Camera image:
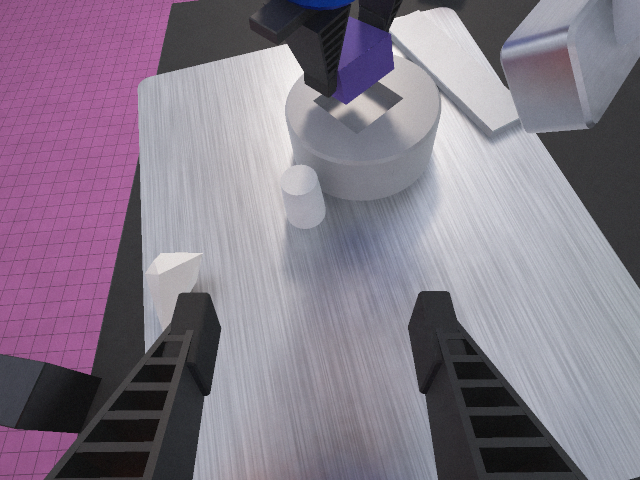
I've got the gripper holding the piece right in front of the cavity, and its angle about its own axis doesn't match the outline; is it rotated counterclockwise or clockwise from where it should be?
It's rotated 2° clockwise from where it should be.
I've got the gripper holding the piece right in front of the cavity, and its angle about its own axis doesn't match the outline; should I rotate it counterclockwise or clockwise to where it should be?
Rotate it 2° counterclockwise.
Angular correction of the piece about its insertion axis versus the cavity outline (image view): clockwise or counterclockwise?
counterclockwise
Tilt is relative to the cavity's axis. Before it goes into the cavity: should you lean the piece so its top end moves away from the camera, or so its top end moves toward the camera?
toward
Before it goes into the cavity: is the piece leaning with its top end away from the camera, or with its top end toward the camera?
away
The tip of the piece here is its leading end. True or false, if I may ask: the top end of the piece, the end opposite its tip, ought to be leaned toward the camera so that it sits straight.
True
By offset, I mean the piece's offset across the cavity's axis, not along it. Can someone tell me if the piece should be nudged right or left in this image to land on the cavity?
It should be nudged right.
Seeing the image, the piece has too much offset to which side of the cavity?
The left
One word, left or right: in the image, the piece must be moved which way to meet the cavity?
right
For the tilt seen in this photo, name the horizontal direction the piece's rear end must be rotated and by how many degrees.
Right, 9°
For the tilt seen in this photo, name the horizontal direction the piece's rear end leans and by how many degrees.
Left, 9°
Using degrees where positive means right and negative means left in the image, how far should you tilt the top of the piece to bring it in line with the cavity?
9°
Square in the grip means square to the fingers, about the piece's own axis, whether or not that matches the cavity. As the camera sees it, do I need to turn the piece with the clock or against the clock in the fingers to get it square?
against
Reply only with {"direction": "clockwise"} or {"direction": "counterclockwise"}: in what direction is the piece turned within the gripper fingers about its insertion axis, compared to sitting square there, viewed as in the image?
{"direction": "clockwise"}
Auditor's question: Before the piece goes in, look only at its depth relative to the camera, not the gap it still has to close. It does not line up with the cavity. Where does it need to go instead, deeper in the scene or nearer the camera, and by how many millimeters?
Nearer the camera, 3.5 mm
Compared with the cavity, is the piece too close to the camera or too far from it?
Too far
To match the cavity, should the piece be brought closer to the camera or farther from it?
Closer
